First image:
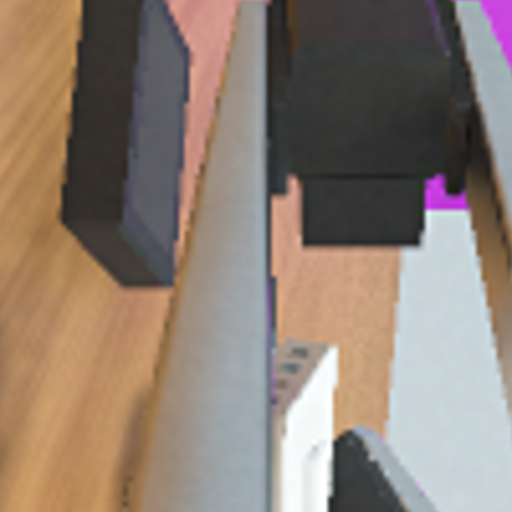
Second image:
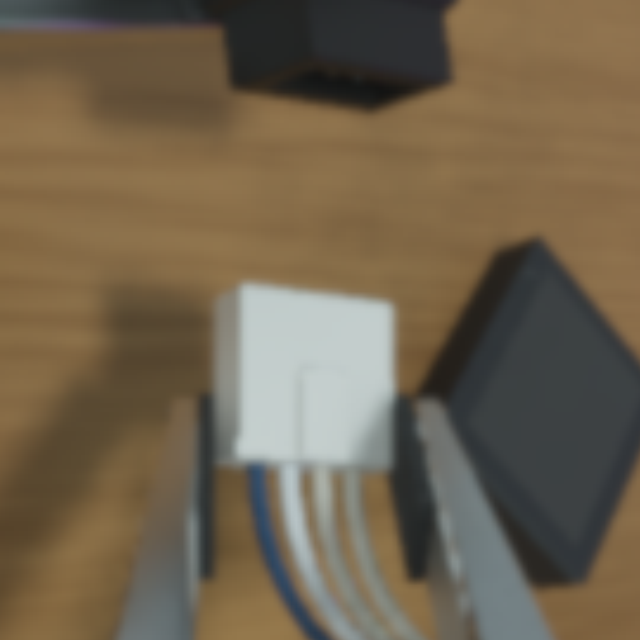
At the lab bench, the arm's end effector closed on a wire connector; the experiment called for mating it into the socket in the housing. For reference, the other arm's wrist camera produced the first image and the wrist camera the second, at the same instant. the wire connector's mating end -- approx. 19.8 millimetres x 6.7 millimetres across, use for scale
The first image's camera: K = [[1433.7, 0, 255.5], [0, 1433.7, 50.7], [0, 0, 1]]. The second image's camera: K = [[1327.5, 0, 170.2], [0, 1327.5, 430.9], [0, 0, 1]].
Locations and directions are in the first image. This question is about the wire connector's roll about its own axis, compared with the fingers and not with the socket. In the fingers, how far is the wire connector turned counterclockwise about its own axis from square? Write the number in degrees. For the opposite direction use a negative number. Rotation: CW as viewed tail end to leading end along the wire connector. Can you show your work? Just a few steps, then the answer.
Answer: Across its leading end, its midline runs from [257, 371] to [311, 380]
Square in the fingers, that would run from [263, 366] to [305, 385]
So it's rolled about 25° clockwise
=> -25
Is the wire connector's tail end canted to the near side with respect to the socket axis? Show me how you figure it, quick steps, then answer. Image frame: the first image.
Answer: Leading end at [284, 375]
10 mm back along its center line: [283, 452]
If it were straight, that would be at [283, 443]
The difference has a component of 10.4 px to the near side
At about 5.64 px/mm, that's 10.4 / 5.64 = 1.8 mm
Its tail end leans asin(1.8 / 10) = 10° that way, so its leading end points to the far side
=> yes
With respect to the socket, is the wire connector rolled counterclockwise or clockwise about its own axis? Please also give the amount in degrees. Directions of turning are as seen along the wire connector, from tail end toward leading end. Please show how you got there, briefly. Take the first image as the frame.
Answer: Across its leading end, its midline runs from [257, 371] to [311, 380]
Matched to the socket, that would run from [255, 375] to [312, 375]
So it's rolled about 19° counterclockwise
=> 19° counterclockwise
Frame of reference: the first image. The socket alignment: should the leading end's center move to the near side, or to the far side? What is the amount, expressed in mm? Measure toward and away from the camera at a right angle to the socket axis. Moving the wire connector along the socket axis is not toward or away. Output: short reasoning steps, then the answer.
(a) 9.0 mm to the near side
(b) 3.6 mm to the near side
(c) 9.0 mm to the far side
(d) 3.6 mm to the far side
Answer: The first image: leading end at [284, 375], socket at [354, 188]
The second image: leading end at [303, 300], socket at [345, 88]
Let g be the gap along the axis, d the offset away from the first image's camera, and s the offset to the right in the first image
s ≈ -7.6 mm
In the first image it looks 22.1 mm out along the axis: 0.86 g - 0.51 d - 0.01 s = 22.1
In the second image it looks 23.1 mm out along the axis: 0.96 g + 0.2 d - 0.17 s = 23.1
Solving: g = 23.5 mm, d = -3.6 mm
=> d
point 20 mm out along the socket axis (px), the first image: [349, 335]
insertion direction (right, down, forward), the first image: [0.00, -0.91, -0.42]
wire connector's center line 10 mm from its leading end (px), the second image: [304, 383]
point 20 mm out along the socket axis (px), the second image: [368, 258]
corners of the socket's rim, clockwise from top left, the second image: [264, 88], [312, 68], [422, 88], [375, 106]
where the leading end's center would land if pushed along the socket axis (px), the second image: [277, 105]
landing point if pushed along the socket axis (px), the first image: [285, 203]
